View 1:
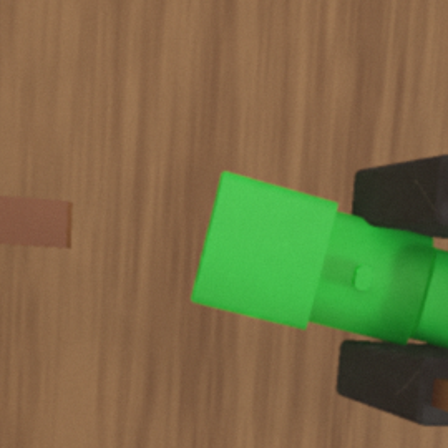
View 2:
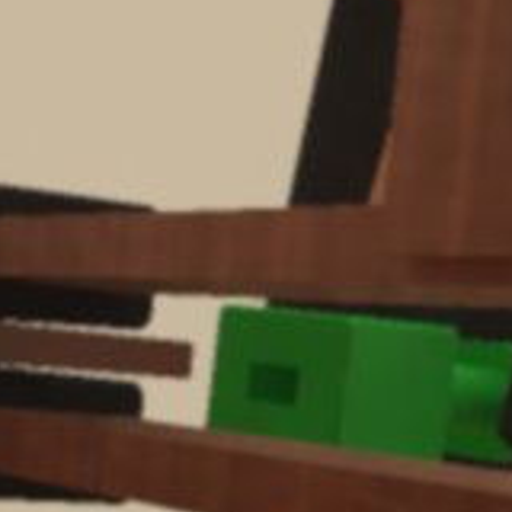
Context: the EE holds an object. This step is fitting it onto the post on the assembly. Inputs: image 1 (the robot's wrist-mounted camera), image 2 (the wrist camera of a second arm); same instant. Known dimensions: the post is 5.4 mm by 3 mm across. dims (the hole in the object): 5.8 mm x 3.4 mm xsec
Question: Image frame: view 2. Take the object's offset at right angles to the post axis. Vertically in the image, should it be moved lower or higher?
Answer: Higher

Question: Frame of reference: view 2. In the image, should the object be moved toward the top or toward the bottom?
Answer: Top

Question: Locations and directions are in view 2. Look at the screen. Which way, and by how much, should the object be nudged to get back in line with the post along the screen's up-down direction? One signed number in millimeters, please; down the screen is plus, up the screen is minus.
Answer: -1 mm

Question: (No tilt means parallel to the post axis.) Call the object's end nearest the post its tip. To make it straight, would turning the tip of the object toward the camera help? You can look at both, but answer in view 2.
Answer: Yes

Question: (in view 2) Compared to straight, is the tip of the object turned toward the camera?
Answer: No
